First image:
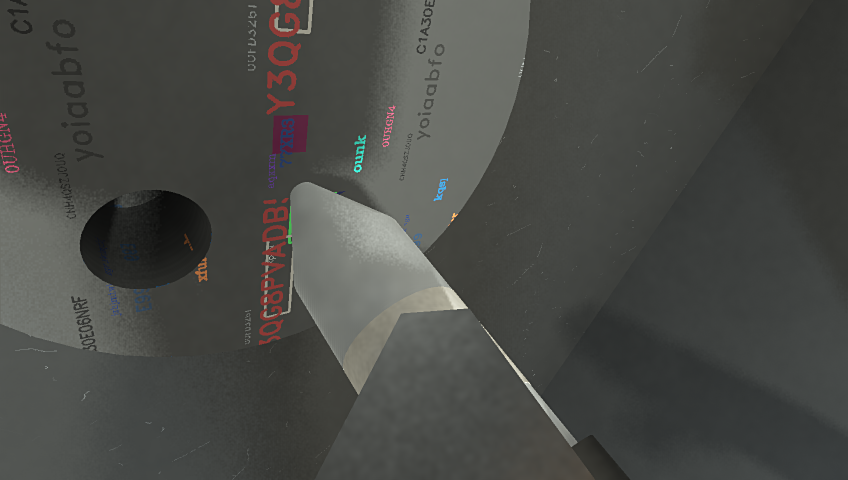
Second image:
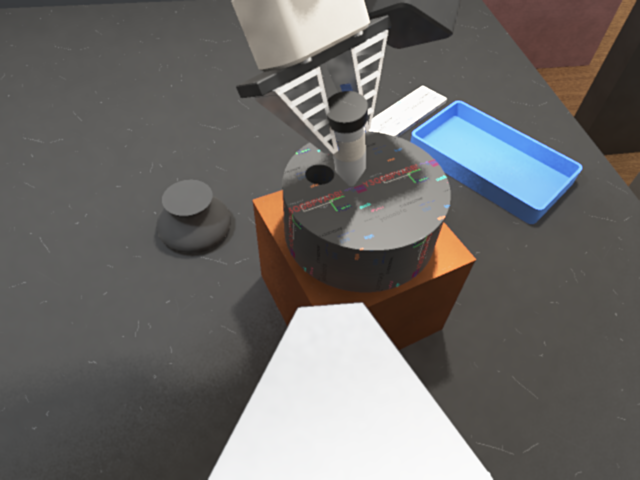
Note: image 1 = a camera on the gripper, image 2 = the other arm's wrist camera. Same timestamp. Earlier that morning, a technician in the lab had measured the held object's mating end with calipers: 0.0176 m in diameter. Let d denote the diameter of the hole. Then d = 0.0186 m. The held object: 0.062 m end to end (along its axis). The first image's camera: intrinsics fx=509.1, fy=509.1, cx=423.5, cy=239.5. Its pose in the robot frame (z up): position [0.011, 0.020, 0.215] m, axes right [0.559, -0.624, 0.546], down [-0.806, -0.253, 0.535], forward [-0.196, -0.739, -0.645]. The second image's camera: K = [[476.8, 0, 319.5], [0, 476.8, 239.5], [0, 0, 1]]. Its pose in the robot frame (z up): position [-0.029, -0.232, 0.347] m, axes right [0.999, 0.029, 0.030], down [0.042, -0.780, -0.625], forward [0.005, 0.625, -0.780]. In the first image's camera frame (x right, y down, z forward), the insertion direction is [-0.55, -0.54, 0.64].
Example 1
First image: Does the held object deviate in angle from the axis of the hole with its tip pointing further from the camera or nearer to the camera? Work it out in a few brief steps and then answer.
If it were straight, the held object would be seen about 37° from end-on
It's seen about 48° from end-on
Its back end leans 48 - 37 = 11° further from the camera, so its tip points nearer to the camera
=> nearer
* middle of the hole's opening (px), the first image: (150, 241)
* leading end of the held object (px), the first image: (302, 192)
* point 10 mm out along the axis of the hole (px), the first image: (164, 278)
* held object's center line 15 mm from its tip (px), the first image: (347, 255)
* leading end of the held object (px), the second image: (351, 183)
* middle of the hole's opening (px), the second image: (319, 174)
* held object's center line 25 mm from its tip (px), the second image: (349, 155)
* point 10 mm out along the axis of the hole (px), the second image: (320, 162)
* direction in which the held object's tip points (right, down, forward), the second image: [0.10, 0.51, 0.86]
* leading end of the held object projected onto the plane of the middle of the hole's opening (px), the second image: (350, 191)
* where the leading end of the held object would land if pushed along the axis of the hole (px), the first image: (286, 172)
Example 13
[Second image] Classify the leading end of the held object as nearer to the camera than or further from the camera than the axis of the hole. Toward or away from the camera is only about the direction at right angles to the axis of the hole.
nearer
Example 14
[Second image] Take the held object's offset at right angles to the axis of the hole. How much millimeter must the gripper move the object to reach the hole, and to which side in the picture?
19.8 mm to the left
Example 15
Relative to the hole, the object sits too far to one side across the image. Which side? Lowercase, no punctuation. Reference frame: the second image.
right
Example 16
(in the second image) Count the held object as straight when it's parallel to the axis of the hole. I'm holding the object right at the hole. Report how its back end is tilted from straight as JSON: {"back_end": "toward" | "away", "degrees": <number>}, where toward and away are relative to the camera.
{"back_end": "toward", "degrees": 9}
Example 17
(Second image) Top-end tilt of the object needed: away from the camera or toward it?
The top end needs tilting 9° away from the camera.
